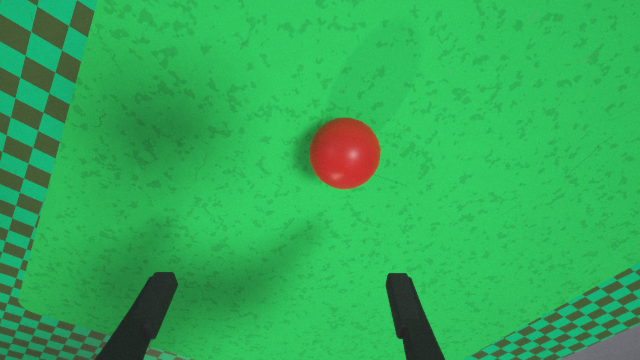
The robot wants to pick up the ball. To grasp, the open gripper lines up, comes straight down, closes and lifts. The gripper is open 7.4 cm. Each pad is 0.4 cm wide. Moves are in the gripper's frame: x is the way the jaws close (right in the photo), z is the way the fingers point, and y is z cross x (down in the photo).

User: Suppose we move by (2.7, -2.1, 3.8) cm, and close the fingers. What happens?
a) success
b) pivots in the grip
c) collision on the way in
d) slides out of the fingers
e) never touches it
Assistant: d

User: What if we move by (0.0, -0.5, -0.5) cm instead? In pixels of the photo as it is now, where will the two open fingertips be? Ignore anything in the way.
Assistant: (168, 280) and (390, 281)

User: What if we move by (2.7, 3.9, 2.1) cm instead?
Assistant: (268, 296) and (422, 296)

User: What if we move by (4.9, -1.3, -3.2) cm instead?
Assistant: (317, 351) and (606, 350)

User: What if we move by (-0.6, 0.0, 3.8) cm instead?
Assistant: (193, 208) and (357, 210)

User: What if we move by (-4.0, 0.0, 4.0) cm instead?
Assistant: (117, 206) and (282, 207)

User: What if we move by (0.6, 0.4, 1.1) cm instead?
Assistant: (203, 262) and (393, 263)
